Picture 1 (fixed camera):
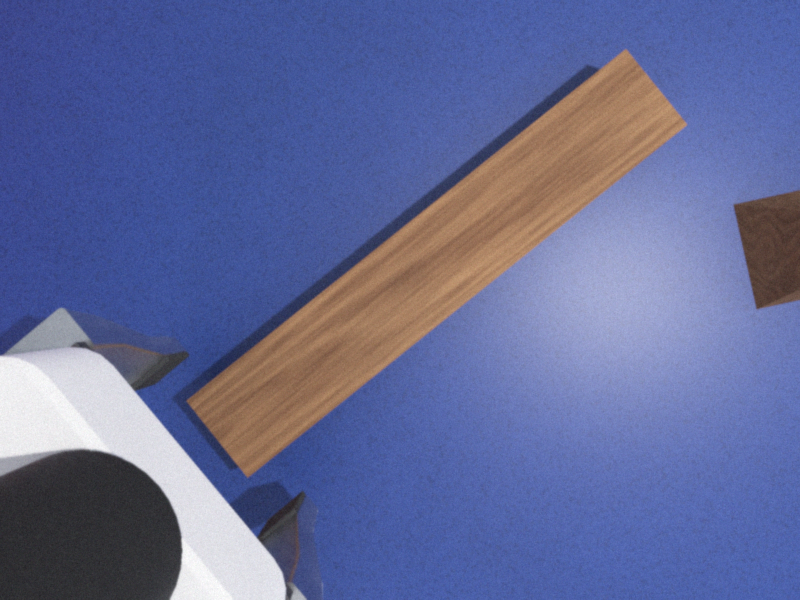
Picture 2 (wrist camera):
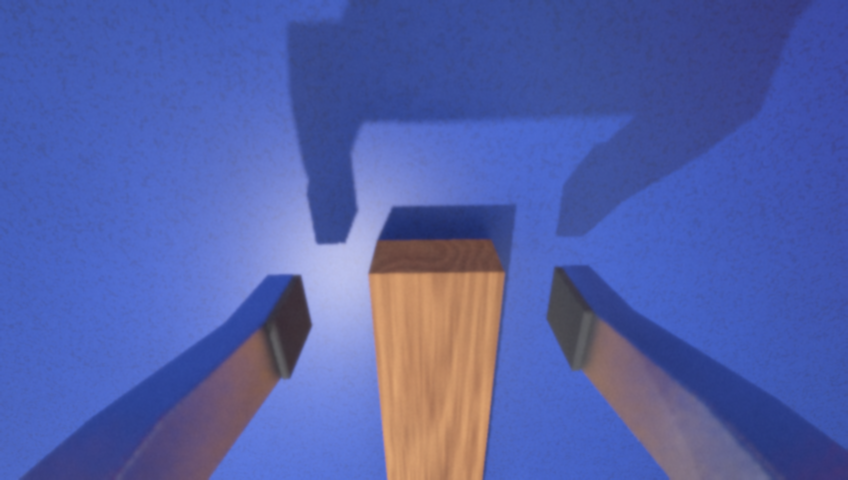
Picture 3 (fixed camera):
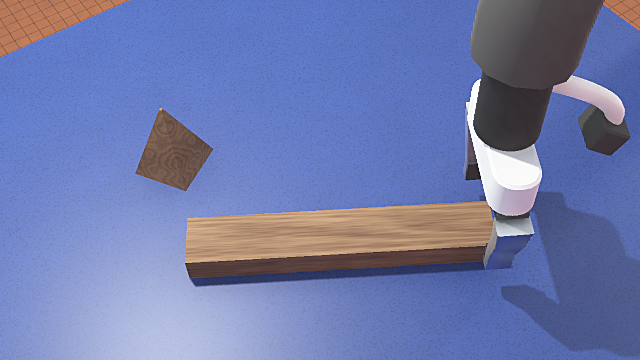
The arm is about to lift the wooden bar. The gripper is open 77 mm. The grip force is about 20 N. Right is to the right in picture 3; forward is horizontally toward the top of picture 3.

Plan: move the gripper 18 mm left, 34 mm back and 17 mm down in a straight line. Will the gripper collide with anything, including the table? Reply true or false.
true
